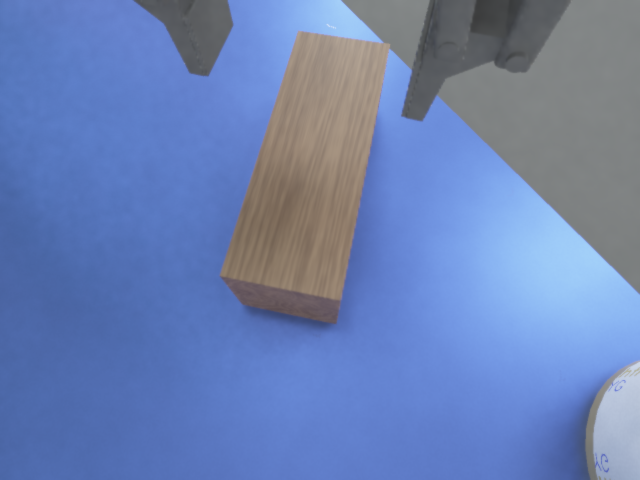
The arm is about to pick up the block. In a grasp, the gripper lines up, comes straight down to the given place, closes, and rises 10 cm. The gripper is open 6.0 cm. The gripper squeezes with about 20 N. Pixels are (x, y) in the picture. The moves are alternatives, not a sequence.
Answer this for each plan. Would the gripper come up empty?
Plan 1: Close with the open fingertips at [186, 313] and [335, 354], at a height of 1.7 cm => Yes.
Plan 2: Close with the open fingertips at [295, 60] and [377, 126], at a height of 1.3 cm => Yes.
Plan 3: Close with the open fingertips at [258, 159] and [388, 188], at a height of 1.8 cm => No.
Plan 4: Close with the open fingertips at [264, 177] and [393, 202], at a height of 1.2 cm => No.
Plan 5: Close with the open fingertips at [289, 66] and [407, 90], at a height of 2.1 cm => No.
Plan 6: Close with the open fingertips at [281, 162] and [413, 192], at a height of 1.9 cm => Yes.
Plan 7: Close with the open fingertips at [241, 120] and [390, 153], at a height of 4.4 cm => Yes.
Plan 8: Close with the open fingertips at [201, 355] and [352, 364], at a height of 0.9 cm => Yes.
